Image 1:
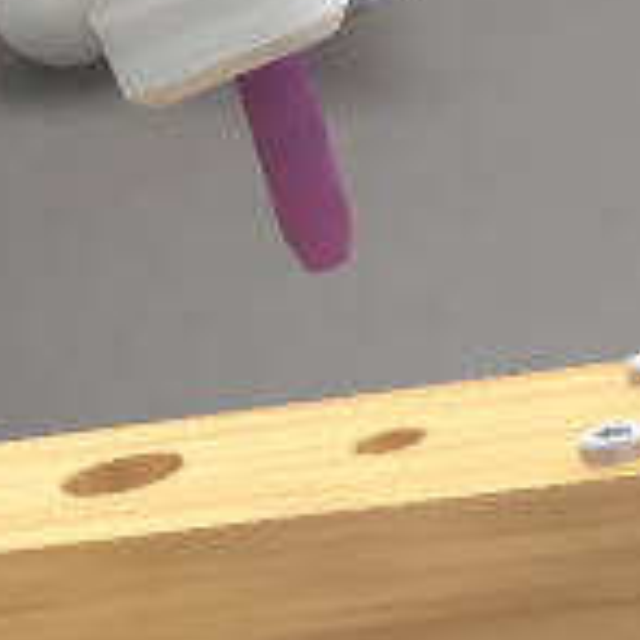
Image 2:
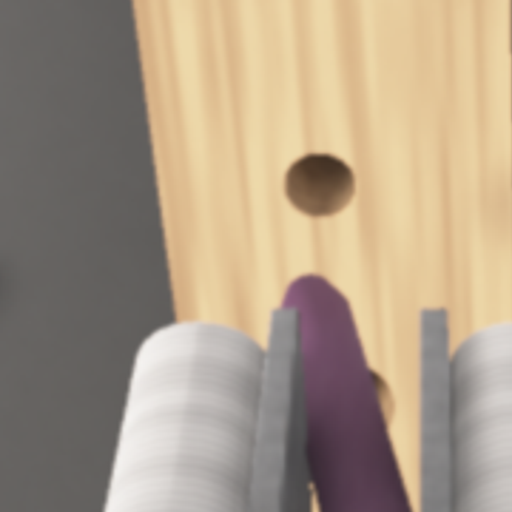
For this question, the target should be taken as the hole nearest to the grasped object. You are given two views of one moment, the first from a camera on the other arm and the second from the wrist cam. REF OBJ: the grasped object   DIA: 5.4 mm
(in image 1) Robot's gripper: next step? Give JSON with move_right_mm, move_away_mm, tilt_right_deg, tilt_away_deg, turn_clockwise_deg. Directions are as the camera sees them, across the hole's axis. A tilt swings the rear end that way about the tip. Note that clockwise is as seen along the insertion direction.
{"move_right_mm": 1.7, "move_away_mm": -0.6, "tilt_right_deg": 4, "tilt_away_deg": 11, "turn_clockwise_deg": 0}
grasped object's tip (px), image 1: (326, 260)
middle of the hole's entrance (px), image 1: (388, 440)
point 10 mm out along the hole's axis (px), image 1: (361, 316)
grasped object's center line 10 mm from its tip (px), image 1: (291, 142)
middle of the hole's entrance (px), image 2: (320, 186)
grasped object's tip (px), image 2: (309, 294)
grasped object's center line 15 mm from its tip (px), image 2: (338, 407)
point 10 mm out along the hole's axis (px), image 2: (312, 243)
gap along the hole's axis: 14.6 mm
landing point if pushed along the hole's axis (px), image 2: (321, 206)
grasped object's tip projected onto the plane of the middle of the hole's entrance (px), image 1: (366, 443)
